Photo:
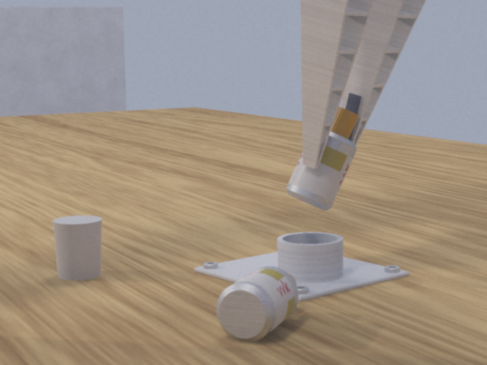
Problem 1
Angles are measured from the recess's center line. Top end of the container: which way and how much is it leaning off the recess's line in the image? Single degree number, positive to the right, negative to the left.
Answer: 24°

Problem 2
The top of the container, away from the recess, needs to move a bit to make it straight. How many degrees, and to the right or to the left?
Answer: 24° to the left

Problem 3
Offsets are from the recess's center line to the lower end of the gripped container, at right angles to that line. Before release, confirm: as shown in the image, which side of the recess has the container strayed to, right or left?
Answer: Left

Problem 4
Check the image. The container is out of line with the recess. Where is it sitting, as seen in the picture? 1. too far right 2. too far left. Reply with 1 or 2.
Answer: 2

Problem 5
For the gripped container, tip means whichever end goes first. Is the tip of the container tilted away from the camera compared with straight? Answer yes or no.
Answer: no

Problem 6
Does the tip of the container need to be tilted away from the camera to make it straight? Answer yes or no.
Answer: yes
